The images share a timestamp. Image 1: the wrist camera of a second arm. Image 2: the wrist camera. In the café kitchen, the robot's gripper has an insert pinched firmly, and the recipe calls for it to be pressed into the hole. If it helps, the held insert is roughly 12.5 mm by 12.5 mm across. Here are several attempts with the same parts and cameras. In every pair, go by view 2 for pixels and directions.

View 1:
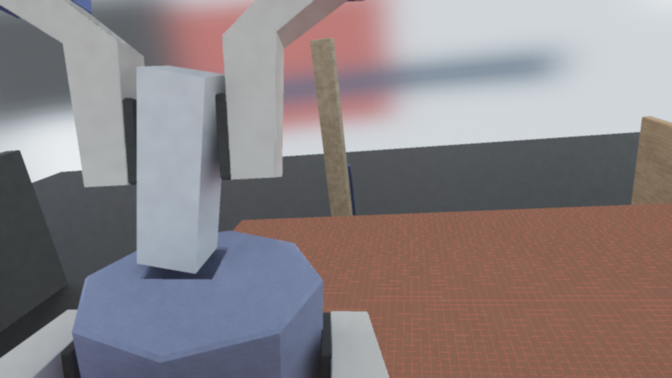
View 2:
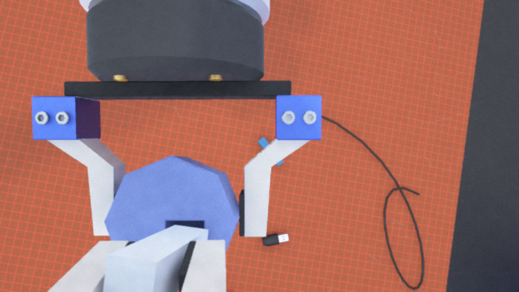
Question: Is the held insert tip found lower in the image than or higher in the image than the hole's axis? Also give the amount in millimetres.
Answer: 1.2 mm lower

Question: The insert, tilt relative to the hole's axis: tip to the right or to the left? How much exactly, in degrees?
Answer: 7 degrees right

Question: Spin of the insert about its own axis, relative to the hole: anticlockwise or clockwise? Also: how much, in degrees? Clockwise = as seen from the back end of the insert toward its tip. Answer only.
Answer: 6 degrees clockwise
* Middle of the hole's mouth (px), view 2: [184, 240]

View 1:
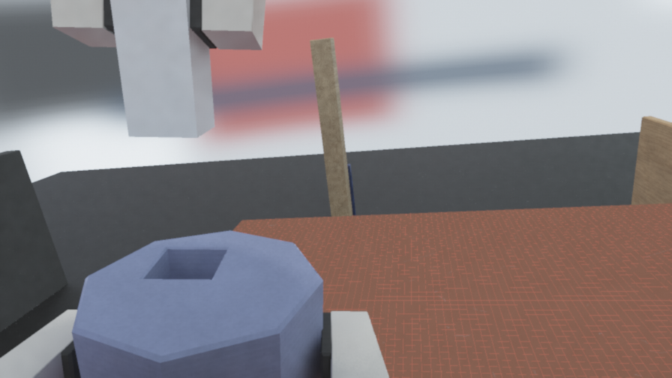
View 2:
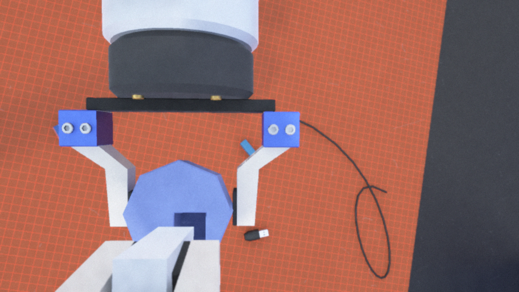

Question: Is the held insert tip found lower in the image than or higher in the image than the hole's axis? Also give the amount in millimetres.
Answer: 0.0 mm

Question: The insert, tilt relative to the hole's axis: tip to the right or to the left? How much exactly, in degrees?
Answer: 0 degrees

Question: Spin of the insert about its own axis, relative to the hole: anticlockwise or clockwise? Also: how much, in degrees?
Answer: 0 degrees
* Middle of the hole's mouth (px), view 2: [189, 228]

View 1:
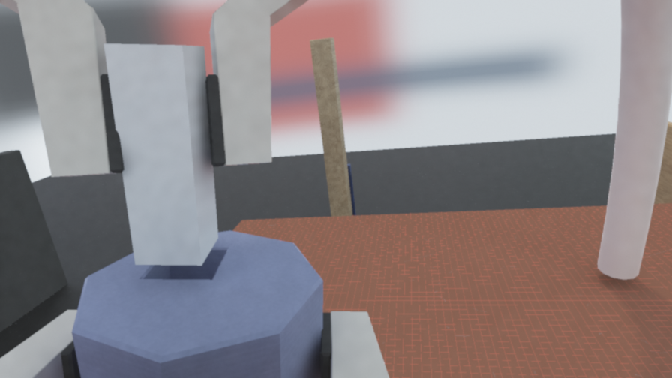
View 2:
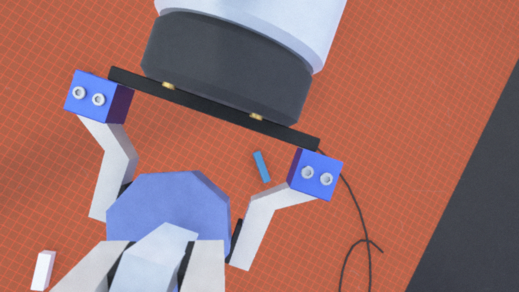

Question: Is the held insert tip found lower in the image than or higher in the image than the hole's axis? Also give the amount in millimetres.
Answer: 4.8 mm higher

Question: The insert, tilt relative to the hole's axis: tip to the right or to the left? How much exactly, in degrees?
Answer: 0 degrees

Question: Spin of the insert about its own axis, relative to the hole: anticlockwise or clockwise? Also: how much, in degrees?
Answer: 0 degrees
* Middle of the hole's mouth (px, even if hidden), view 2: [175, 254]

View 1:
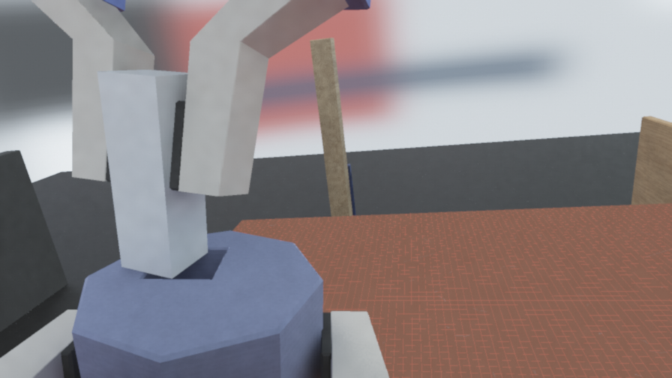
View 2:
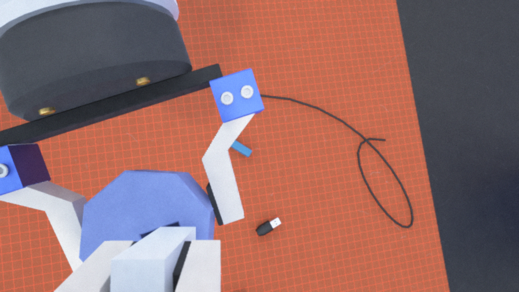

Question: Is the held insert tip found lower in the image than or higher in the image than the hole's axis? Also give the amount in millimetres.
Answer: 1.1 mm higher

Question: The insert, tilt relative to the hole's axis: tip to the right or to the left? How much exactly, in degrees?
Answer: 2 degrees right

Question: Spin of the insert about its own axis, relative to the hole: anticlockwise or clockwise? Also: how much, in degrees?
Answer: 19 degrees clockwise
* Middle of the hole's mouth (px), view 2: [165, 247]

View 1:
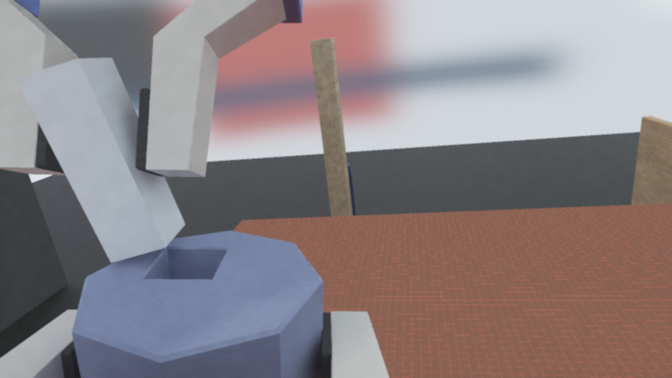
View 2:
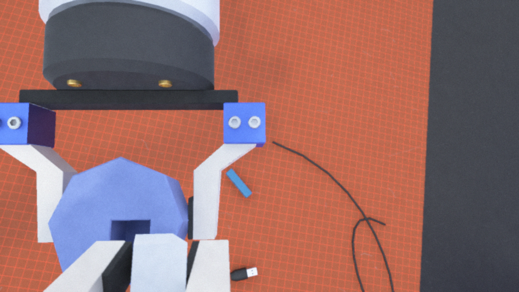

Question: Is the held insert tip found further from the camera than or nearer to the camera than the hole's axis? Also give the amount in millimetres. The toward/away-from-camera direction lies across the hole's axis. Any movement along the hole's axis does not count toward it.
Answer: 7.9 mm nearer

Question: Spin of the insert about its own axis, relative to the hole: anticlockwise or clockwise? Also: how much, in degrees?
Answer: 1 degree clockwise
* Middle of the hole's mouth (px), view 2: [129, 240]
